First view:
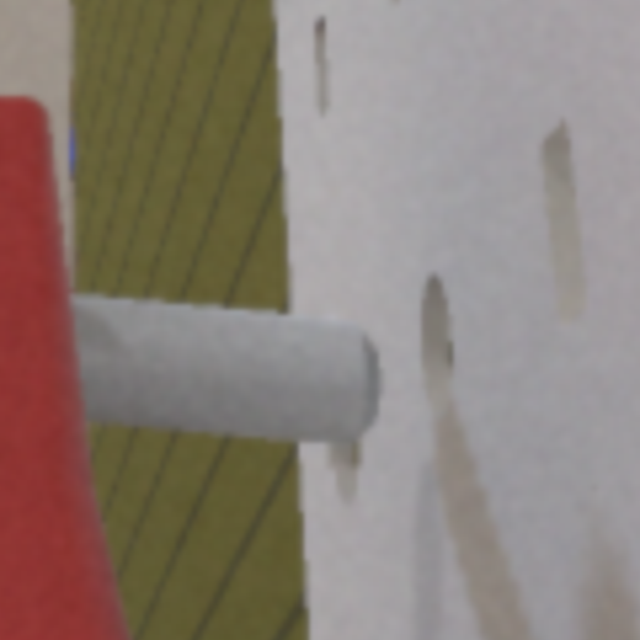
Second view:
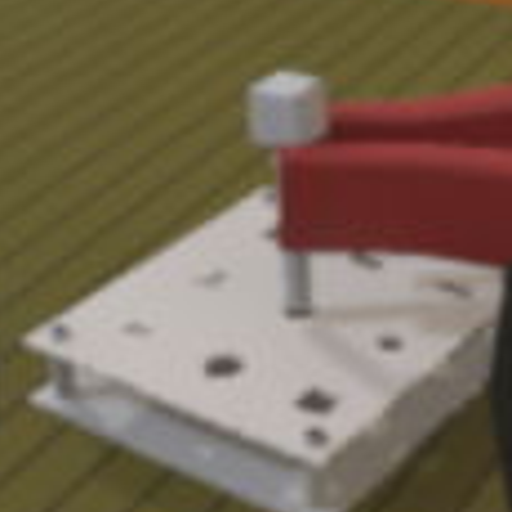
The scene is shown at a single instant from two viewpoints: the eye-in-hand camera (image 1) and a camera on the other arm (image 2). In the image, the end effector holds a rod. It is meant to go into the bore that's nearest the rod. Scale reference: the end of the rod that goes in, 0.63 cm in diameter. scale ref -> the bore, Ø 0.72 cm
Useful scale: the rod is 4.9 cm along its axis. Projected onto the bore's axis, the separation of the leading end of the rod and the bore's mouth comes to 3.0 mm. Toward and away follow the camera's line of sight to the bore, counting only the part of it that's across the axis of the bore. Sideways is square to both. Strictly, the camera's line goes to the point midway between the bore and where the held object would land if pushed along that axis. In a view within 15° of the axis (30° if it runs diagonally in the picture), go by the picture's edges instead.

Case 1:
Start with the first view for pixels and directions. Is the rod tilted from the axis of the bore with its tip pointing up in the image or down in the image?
Down
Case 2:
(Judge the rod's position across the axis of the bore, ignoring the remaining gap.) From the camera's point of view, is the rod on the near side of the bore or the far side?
The far side.
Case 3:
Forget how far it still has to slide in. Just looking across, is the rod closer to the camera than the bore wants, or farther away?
farther away
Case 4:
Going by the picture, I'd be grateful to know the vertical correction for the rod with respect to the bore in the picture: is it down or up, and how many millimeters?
Up, 2.0 mm
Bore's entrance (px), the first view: (436, 346)
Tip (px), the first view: (371, 384)
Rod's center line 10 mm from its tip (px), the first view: (186, 367)
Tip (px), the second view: (297, 305)
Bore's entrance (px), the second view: (299, 310)
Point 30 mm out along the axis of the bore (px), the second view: (296, 182)
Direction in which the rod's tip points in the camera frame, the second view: [0.07, 0.90, 0.44]
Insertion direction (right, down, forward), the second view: [0.05, 0.88, 0.48]
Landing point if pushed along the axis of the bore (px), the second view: (297, 317)
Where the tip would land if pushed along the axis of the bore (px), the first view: (427, 386)
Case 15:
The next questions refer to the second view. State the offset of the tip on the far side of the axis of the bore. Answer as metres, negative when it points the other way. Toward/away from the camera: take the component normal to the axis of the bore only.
-0.0031
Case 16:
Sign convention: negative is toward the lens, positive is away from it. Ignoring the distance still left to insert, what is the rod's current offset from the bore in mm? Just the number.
-3.1
